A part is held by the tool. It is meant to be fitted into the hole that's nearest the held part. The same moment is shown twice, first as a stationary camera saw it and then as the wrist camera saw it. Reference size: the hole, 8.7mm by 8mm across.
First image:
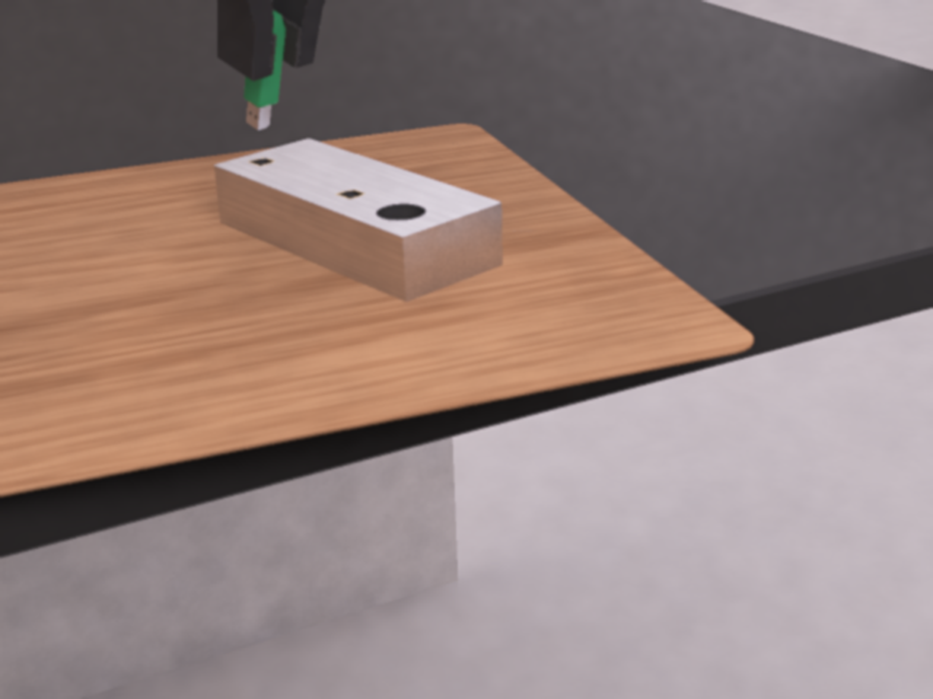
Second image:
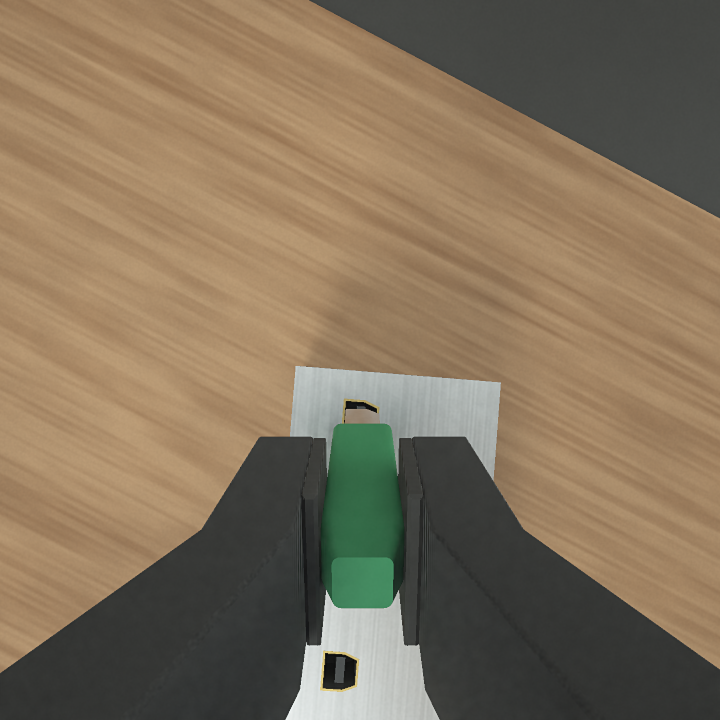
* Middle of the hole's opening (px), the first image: (262, 161)
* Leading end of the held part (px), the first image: (258, 124)
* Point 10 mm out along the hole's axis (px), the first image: (260, 139)
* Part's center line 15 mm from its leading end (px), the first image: (261, 94)
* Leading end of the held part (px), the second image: (362, 425)
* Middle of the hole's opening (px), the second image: (360, 419)
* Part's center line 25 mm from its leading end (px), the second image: (362, 480)
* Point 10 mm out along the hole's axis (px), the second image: (361, 423)
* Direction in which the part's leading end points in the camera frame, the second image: [0.00, -0.27, 0.96]
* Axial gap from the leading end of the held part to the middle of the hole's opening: 16.9 mm
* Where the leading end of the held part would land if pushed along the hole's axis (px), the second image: (360, 418)
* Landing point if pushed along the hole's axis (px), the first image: (262, 161)
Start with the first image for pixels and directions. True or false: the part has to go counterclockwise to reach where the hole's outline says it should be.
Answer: False.
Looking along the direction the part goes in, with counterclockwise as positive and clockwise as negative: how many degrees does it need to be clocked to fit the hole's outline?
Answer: -4.9°
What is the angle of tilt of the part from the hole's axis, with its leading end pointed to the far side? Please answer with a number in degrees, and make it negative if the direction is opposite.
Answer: 14.3
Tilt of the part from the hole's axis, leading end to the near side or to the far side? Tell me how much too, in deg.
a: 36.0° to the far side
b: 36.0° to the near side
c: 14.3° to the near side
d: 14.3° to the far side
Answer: d
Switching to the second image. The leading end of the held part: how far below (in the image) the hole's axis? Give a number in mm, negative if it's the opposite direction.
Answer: -0.2
